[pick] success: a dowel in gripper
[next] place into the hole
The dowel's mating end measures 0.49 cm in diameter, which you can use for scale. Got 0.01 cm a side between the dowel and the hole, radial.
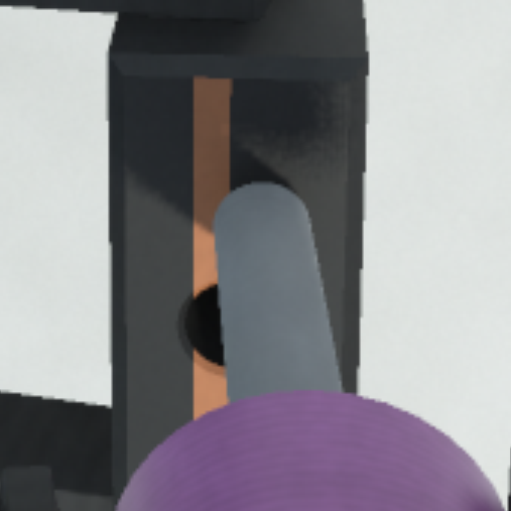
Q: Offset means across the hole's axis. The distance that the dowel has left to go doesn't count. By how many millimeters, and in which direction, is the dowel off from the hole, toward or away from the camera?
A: 7 mm toward the camera
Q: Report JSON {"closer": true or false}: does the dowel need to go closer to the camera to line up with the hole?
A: {"closer": false}
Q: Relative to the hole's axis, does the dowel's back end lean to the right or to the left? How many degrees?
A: 4 deg right
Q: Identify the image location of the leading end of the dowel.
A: [261, 224]
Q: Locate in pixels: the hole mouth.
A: [233, 328]
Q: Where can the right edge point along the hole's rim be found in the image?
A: [282, 332]
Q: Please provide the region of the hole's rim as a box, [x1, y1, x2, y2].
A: [184, 285, 281, 371]
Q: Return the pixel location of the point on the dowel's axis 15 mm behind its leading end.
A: [280, 361]
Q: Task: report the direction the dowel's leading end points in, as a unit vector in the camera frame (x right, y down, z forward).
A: [0.14, -0.32, 0.94]
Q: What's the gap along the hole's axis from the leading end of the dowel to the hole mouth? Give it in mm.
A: 1 mm
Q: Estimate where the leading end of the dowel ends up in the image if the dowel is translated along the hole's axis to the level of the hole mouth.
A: [261, 214]
